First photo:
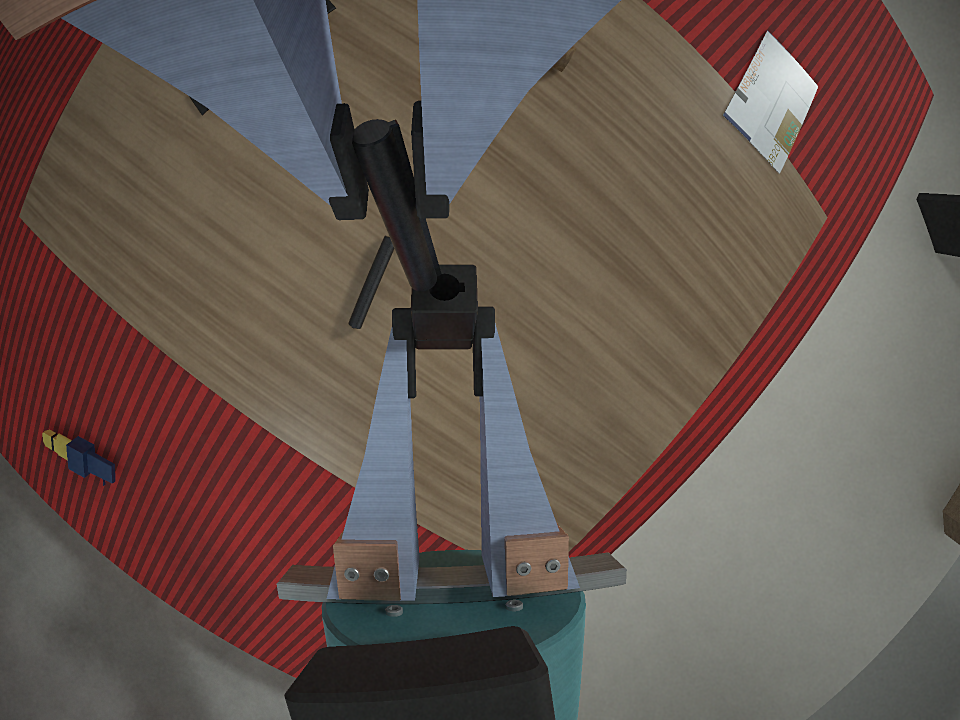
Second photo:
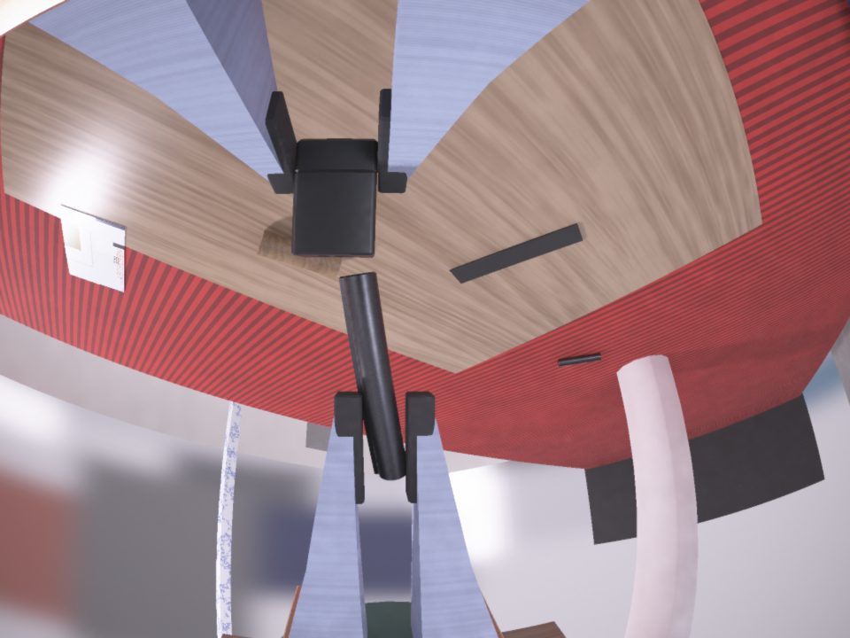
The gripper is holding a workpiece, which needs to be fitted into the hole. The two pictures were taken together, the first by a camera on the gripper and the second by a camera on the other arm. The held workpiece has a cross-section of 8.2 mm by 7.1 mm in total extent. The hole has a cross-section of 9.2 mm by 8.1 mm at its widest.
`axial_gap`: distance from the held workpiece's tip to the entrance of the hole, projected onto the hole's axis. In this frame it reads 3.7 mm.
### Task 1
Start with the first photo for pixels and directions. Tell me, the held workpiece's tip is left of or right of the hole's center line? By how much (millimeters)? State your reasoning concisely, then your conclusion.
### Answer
Leading end at (423, 279), hole at (444, 286)
Gap along the axis ≈ 3.7 mm
Pushed straight in, it lands at (423, 287)
Its miss has a component of 20.8 px left
Scale that way ≈ 3.93 px/mm
Offset = 20.8 / 3.93 = 5.3 mm
Answer: left, 5.3 mm
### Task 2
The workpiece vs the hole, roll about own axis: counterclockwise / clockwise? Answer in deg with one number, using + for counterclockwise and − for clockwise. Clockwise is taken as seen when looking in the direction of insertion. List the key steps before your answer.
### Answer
Across its leading end, its midline runs from (407, 286) to (438, 273)
Matched to the hole, that would run from (406, 281) to (439, 278)
So it's rolled about 22° counterclockwise
Answer: 22
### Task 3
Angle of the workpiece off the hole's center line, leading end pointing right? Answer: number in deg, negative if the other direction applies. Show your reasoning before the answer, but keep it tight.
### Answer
Leading end at (423, 279)
30 mm back along its center line: (394, 199)
If it were straight, that would be at (419, 197)
The difference has a component of 25.2 px left
At about 5.23 px/mm, that's 25.2 / 5.23 = 4.8 mm
Its tail end leans asin(4.8 / 30) = 9° that way, so its leading end points right
Answer: 9
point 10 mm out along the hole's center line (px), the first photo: (445, 265)
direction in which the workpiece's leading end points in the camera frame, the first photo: [0.08, 0.36, 0.93]
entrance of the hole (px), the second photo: (335, 256)
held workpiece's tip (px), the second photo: (359, 273)
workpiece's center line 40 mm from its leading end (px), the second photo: (388, 446)
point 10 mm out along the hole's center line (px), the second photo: (335, 303)
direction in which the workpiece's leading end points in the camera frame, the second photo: [-0.14, -0.98, -0.13]
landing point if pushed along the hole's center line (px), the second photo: (360, 256)
